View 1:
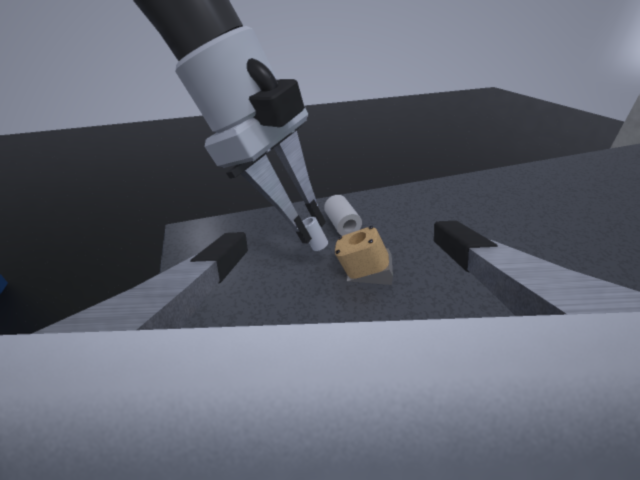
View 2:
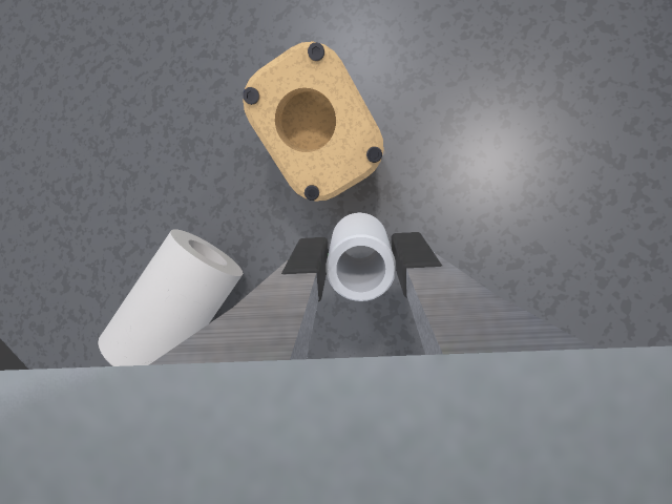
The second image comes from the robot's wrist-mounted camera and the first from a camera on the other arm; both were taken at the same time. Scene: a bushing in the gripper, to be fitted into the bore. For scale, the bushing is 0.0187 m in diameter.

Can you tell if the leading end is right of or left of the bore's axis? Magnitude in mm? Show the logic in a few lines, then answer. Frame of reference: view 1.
Leading end at [320, 245], bore at [357, 238]
Gap along the axis ≈ 3.1 mm
Pushed straight in, it lands at [321, 247]
Its miss has a component of 35.4 px left
Scale that way ≈ 0.95 px/mm
Offset = 35.4 / 0.95 = 37.3 mm
Answer: 37.3 mm left
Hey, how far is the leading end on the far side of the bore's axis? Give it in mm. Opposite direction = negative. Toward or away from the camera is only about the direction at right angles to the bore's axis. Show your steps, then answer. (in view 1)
Leading end at [320, 245], bore at [357, 238]
Gap along the axis ≈ 3.1 mm
Pushed straight in, it lands at [321, 247]
Its miss has a component of 9.9 px farther from the camera
Scale that way ≈ 0.49 px/mm
Offset = 9.9 / 0.49 = 20.2 mm
Answer: 20.2
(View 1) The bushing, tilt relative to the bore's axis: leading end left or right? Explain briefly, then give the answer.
Leading end at [320, 245]
30 mm back along its center line: [308, 223]
If it were straight, that would be at [307, 223]
The difference has a component of 1.2 px right
At about 0.97 px/mm, that's 1.2 / 0.97 = 1.2 mm
Its rear end leans asin(1.2 / 30) = 2° that way, so its leading end points left
Answer: Left
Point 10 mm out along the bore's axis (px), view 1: [353, 230]
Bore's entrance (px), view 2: [305, 120]
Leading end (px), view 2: [359, 239]
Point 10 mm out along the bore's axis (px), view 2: [302, 120]
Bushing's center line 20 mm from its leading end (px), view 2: [360, 256]
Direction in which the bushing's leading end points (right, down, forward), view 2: [0.04, -0.28, 0.96]
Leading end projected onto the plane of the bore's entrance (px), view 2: [358, 237]
